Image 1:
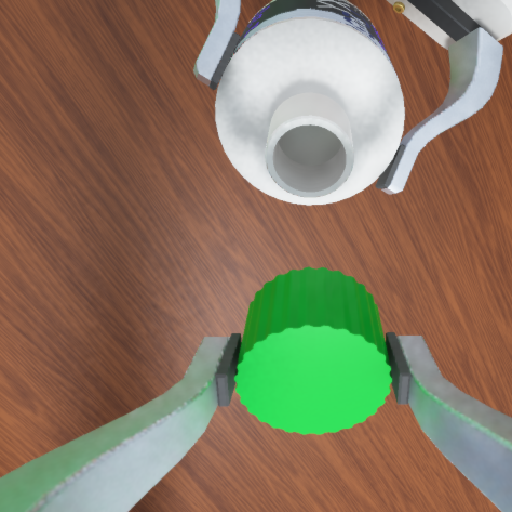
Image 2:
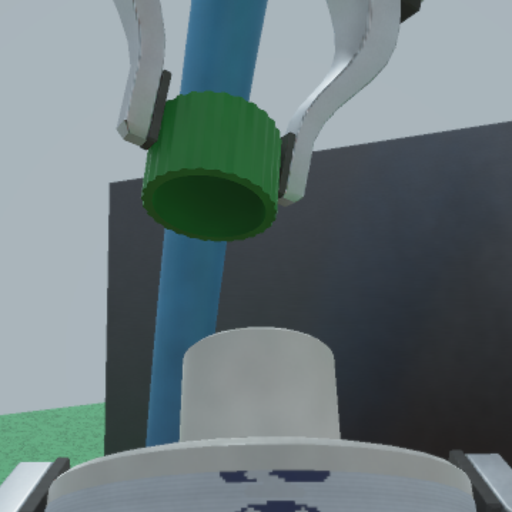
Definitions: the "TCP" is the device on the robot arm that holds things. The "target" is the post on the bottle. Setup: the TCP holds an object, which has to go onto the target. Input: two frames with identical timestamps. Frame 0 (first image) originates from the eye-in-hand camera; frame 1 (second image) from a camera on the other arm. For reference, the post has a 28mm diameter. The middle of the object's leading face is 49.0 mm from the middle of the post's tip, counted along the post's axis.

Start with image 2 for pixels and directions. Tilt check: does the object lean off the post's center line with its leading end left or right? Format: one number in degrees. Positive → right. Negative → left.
-4
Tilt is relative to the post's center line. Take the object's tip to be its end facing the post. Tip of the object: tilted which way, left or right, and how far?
4° to the left
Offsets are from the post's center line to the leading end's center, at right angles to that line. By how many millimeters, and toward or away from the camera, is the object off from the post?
17 mm away from the camera.
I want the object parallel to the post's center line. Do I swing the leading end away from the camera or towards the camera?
towards
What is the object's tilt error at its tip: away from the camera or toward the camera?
The tip is off by 8° away from the camera.
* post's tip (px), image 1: (309, 160)
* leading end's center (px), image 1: (313, 322)
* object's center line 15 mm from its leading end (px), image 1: (313, 365)
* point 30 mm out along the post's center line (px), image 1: (308, 216)
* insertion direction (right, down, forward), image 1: [-0.02, -0.67, 0.74]
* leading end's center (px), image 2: (209, 209)
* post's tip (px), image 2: (258, 360)
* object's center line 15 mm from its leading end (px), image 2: (214, 158)
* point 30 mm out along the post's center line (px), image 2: (256, 230)
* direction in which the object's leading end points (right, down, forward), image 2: [-0.06, 0.96, -0.29]
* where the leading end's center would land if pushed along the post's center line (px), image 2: (204, 392)
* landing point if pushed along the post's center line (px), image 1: (314, 212)
